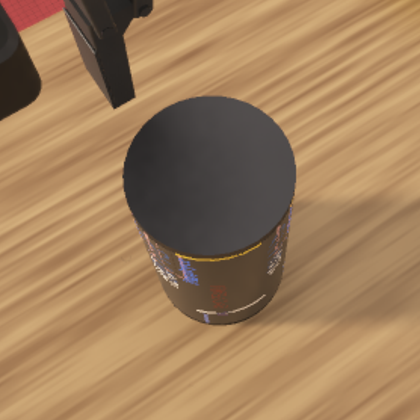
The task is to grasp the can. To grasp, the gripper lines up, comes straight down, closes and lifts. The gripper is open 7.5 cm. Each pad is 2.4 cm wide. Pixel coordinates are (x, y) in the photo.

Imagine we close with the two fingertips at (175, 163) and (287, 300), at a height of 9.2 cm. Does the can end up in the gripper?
No
